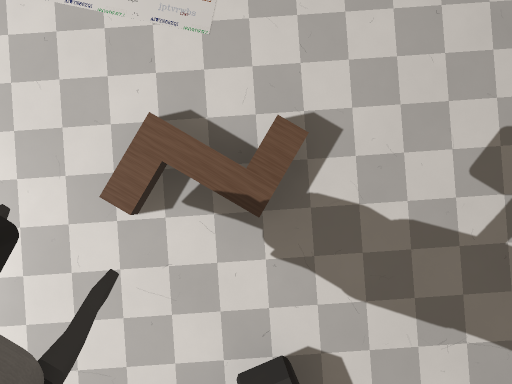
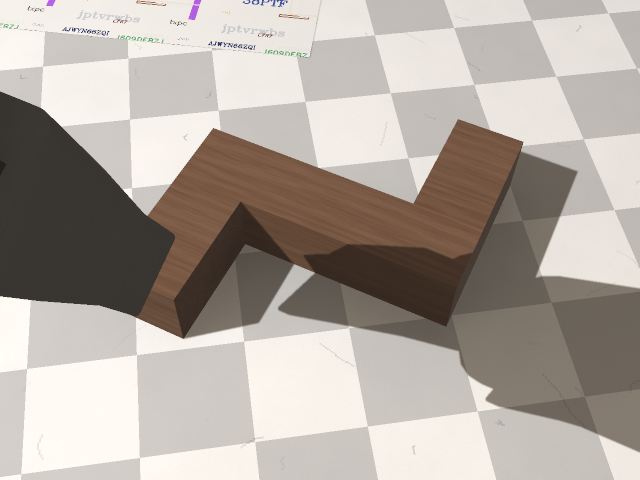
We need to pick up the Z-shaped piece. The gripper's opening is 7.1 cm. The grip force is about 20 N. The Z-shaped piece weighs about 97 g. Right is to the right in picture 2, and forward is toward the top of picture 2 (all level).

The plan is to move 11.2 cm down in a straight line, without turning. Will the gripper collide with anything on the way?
Yes.
